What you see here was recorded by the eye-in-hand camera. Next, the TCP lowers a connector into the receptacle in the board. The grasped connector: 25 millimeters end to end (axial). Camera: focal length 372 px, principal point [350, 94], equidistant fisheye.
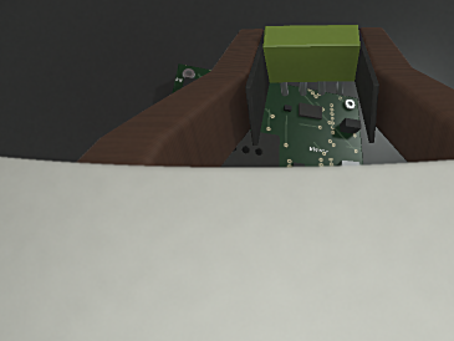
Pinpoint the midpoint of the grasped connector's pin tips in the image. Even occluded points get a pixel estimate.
[312, 92]
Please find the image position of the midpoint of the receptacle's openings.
[239, 148]
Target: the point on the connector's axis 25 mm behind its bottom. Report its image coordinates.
[311, 34]
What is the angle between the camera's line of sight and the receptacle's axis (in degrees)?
24°
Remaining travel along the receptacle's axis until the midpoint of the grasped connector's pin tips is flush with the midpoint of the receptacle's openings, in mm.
45.3 mm
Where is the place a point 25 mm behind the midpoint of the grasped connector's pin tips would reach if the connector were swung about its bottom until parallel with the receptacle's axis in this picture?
[351, 38]
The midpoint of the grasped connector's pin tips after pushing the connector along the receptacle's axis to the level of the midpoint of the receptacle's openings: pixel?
[270, 152]
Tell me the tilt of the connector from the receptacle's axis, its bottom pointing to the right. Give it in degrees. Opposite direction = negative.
21
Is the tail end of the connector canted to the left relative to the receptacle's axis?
yes
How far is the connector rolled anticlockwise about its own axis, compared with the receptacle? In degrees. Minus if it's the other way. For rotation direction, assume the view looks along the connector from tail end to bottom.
0
